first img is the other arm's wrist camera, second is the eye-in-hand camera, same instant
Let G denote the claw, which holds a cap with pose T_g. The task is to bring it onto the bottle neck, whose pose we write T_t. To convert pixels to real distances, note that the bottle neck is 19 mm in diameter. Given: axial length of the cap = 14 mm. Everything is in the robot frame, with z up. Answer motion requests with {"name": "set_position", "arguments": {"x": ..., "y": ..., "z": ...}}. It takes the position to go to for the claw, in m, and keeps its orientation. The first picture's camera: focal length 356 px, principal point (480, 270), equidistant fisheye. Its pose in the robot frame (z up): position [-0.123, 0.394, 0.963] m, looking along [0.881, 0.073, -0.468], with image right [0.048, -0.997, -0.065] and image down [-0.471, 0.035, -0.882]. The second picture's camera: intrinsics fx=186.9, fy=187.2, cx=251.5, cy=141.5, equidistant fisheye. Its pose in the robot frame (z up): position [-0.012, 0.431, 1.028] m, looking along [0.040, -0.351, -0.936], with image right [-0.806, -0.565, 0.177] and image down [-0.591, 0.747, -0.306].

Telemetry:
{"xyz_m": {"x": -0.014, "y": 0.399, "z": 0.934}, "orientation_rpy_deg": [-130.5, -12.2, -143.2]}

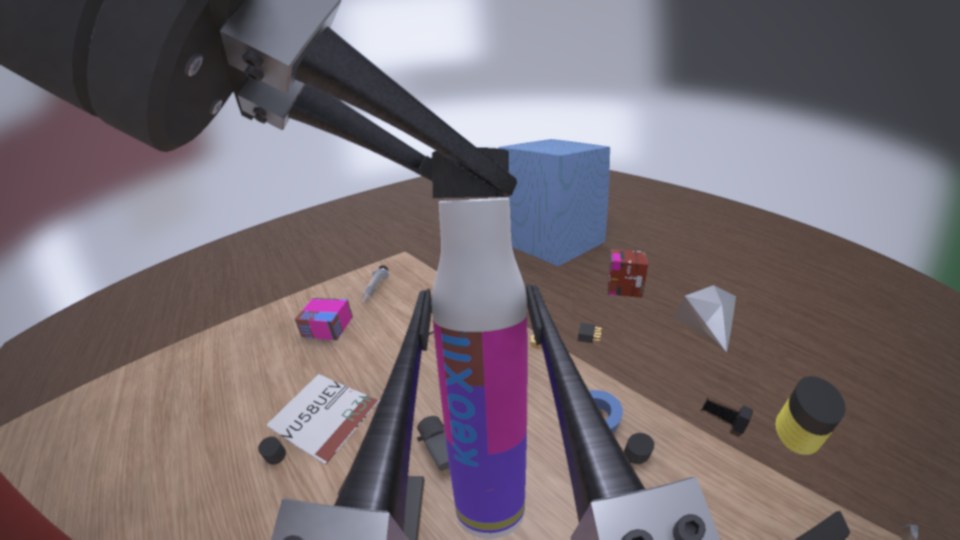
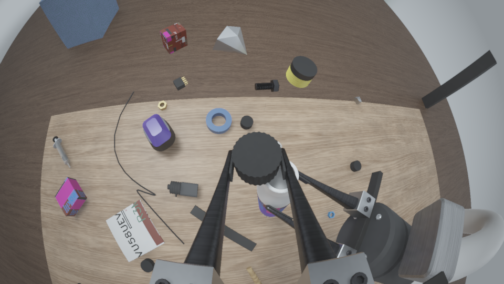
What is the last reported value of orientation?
[-130.5, -12.2, -143.2]
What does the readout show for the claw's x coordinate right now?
-0.014 m
